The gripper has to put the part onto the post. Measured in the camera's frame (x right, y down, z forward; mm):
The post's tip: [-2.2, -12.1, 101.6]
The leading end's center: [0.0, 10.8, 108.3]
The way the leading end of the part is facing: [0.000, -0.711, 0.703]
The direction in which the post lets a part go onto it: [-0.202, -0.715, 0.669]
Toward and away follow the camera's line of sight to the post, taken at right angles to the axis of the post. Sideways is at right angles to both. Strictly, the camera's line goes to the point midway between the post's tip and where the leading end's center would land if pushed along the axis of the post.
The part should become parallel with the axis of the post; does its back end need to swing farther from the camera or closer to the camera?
farther

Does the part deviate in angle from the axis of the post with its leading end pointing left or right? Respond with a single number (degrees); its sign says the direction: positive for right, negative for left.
11

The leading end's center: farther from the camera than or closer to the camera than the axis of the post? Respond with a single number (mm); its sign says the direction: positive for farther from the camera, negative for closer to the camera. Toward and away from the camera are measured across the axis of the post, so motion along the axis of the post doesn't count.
20
